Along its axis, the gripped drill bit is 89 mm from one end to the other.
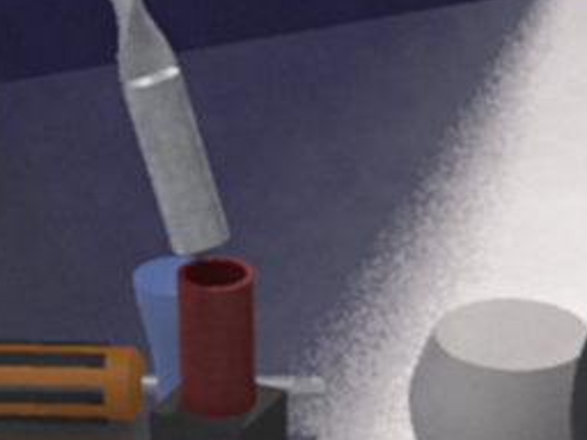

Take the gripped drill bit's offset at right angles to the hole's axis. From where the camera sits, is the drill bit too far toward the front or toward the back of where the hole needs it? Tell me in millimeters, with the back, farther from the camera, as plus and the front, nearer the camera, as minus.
+6 mm

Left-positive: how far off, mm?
2 mm

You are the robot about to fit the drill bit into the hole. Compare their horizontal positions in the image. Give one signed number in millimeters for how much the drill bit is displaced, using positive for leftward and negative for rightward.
+2 mm

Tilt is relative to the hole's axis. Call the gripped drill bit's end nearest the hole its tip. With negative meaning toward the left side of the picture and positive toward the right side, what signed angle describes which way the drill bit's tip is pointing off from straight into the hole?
+15.2°

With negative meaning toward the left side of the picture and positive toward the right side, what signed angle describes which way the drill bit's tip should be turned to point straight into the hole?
-15.2°

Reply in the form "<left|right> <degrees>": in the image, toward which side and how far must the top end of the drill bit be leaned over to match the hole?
right 15.2

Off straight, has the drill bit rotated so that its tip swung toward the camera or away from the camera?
Toward the camera

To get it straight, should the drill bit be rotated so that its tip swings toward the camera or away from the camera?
Away from the camera

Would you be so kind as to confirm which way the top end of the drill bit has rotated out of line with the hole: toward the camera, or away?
Away
